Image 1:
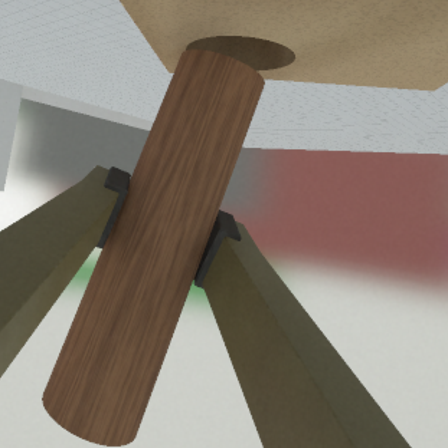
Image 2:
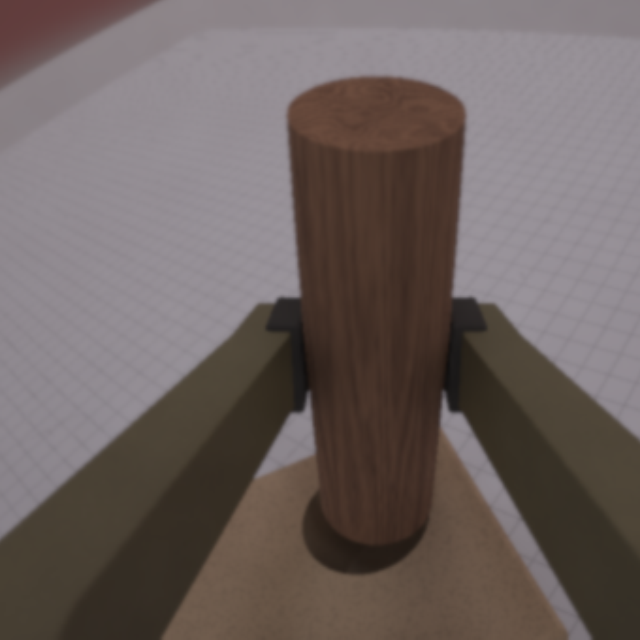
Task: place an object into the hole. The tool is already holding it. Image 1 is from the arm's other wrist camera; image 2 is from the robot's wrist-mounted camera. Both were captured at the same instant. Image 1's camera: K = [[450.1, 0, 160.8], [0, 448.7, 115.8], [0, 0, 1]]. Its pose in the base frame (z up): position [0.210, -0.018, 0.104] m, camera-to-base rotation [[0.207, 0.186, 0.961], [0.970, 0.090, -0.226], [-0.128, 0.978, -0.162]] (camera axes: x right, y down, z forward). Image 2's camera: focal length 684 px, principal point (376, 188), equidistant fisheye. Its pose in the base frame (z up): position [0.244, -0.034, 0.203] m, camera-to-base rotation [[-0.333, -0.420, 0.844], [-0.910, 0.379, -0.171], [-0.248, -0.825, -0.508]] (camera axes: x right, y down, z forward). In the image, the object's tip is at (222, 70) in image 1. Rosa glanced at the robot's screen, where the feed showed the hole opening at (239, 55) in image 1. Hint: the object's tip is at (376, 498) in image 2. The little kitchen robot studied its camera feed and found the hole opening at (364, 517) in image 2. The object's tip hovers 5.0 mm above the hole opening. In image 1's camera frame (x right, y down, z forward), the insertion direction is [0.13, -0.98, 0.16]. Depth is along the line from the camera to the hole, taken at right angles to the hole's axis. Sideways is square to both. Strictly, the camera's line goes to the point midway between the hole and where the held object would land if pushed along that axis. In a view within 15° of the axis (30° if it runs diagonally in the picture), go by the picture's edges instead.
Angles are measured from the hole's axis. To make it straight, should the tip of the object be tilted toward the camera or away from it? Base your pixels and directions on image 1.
The tip should be tilted 3° toward the camera.

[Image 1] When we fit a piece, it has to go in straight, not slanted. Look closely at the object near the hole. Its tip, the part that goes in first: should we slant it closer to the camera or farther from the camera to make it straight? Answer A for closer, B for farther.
A

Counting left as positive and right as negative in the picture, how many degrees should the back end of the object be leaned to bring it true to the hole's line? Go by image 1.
-14°

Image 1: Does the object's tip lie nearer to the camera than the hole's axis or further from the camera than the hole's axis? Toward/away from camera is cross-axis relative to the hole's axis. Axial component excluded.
further

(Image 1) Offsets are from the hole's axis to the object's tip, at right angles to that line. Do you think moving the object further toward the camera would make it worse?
No
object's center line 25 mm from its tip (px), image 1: (192, 148)
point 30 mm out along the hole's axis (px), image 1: (229, 155)
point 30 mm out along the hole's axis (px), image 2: (327, 447)
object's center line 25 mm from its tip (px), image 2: (376, 434)
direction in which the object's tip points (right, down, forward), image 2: [0.00, 0.86, 0.52]
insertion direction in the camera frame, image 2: [0.25, 0.82, 0.51]
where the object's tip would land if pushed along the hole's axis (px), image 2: (381, 508)
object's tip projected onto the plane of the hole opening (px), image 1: (224, 54)
